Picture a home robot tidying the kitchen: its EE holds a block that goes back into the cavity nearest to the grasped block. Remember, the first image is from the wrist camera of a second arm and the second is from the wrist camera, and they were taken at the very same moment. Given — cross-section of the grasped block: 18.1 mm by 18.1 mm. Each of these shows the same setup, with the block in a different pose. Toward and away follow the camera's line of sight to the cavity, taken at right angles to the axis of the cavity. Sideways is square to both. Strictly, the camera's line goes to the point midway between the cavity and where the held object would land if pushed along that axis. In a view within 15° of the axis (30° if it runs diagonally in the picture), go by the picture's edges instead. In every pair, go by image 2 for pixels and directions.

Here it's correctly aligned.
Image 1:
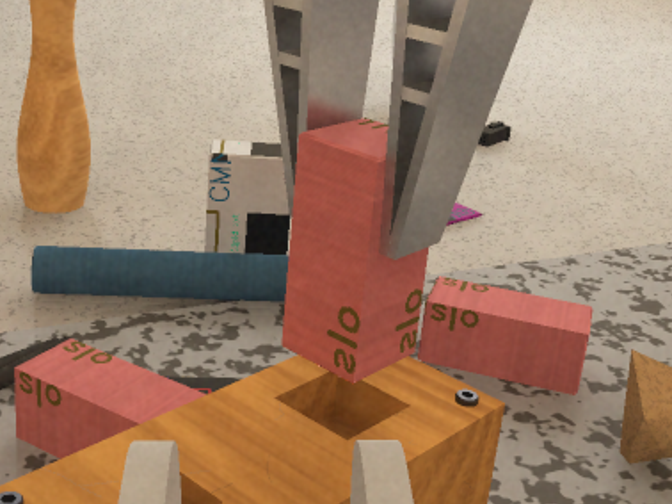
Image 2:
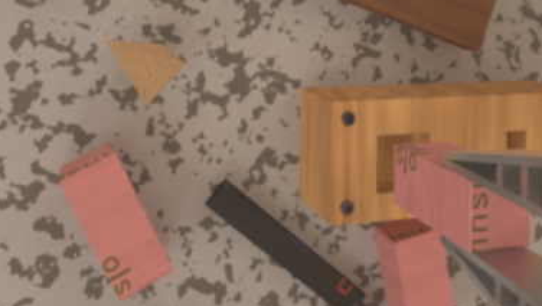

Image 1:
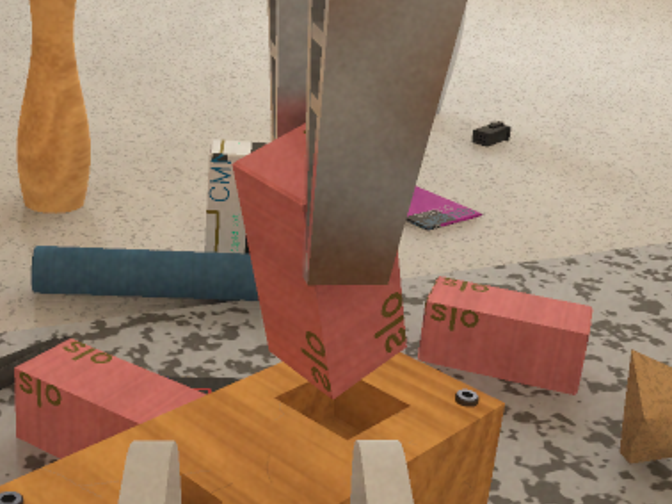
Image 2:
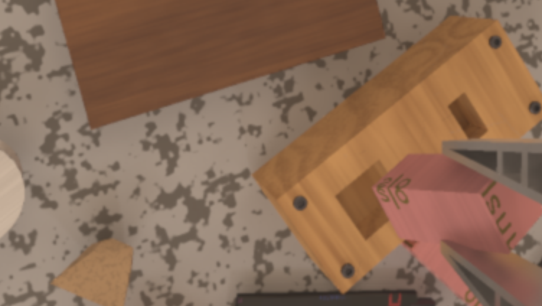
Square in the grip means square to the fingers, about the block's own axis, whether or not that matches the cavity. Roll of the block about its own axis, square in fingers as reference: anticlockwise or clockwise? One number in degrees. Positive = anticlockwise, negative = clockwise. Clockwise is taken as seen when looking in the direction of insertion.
27
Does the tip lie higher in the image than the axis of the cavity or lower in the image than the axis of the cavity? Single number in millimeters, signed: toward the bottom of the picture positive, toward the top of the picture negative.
-5.5
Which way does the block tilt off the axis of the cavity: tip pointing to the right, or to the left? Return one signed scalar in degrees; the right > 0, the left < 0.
-14
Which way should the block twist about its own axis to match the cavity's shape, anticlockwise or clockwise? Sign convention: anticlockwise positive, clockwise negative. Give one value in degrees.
7
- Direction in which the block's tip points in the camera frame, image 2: [-0.51, 0.19, 0.84]

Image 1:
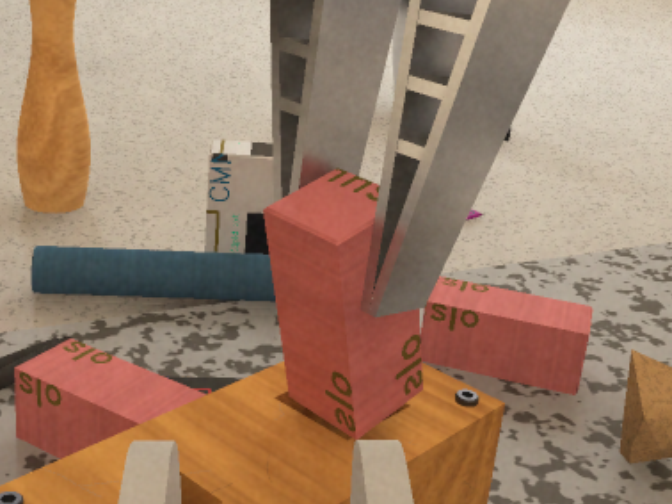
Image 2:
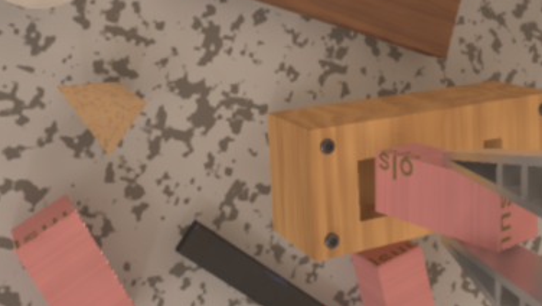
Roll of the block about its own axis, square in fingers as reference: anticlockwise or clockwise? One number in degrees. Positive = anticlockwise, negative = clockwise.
0
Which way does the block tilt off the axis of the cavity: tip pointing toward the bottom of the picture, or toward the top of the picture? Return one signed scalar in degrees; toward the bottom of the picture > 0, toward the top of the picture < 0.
6
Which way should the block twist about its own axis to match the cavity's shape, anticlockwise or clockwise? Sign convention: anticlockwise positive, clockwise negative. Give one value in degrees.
4
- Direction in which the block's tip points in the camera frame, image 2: [-0.62, -0.01, 0.78]
